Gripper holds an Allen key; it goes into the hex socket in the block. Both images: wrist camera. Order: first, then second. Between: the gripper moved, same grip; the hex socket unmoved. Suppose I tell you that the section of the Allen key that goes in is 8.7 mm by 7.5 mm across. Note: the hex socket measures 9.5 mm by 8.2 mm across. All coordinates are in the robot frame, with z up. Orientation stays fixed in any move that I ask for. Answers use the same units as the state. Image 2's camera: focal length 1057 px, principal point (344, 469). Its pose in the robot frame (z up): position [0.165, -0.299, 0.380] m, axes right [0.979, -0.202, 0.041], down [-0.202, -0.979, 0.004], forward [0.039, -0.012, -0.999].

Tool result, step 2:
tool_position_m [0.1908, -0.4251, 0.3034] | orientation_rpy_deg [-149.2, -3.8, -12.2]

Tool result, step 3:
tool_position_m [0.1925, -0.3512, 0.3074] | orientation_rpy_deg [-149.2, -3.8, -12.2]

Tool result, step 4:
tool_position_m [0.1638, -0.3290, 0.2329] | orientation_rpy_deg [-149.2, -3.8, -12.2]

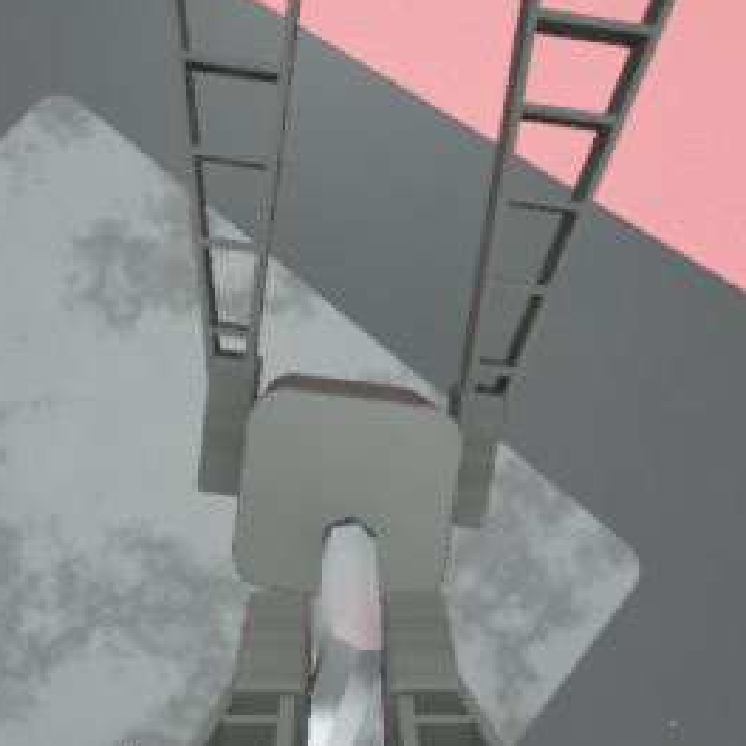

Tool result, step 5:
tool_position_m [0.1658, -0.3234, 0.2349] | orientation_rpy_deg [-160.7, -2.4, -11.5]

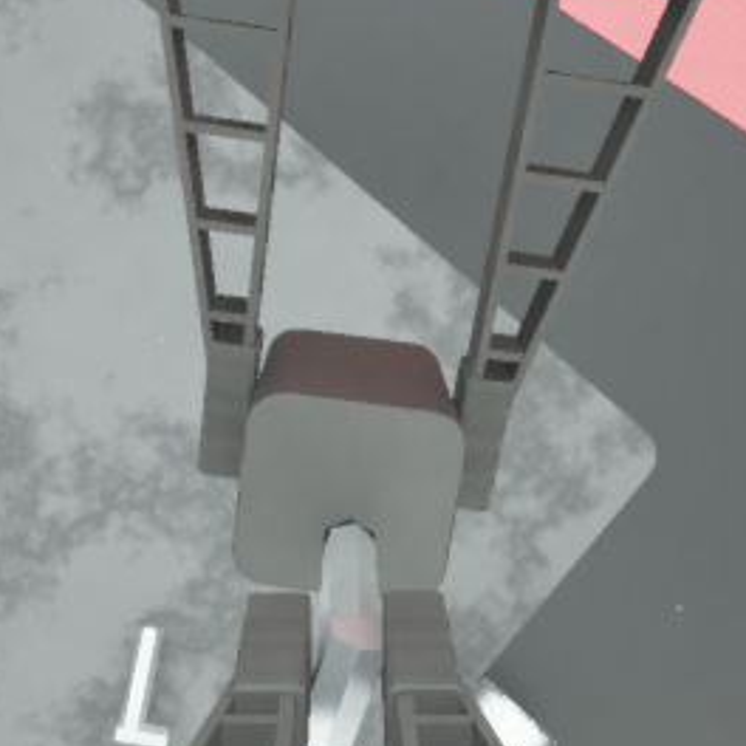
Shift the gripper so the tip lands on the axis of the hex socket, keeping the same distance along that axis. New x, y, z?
[0.1657, -0.3233, 0.2349]
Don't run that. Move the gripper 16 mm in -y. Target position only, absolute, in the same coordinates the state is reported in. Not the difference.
[0.1658, -0.3394, 0.2349]
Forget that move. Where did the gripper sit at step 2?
[0.1908, -0.4251, 0.3034]
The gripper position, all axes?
[0.1658, -0.3234, 0.2349]
